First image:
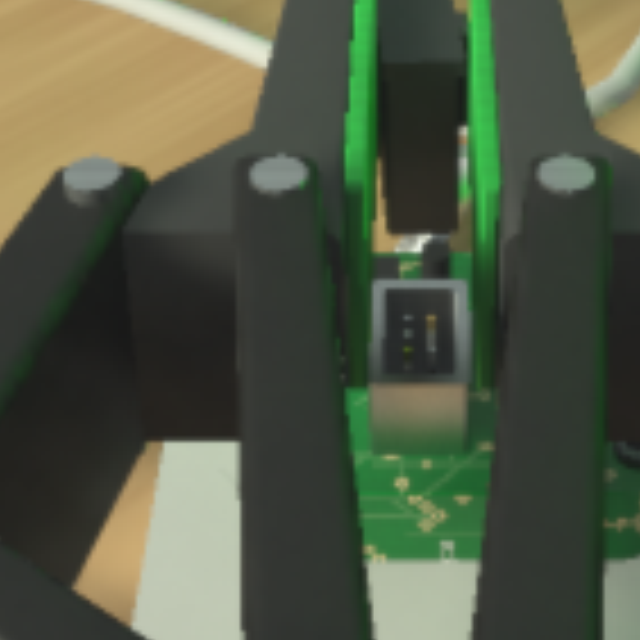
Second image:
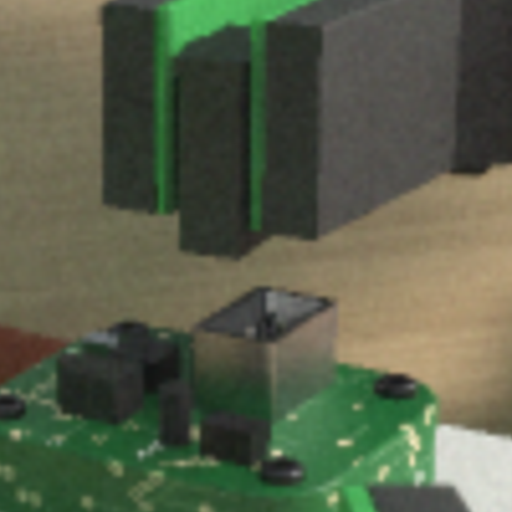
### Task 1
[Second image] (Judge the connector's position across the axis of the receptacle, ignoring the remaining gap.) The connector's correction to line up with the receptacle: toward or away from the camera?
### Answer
Away
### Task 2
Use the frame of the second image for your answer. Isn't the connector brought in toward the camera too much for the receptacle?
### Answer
Yes
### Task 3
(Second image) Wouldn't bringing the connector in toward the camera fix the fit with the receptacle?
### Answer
No
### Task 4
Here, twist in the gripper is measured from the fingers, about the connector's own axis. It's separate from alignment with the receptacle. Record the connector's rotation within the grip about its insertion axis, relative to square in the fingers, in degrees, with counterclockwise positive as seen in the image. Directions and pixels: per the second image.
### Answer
+5°
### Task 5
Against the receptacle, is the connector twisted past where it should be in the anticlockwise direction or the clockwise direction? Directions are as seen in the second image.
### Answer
anticlockwise
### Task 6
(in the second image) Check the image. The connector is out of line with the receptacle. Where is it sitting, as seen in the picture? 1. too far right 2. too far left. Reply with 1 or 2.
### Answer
2
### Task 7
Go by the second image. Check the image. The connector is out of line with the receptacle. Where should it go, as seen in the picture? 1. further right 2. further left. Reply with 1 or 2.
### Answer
1
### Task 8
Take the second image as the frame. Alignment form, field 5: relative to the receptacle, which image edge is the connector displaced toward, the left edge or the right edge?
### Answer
Left edge
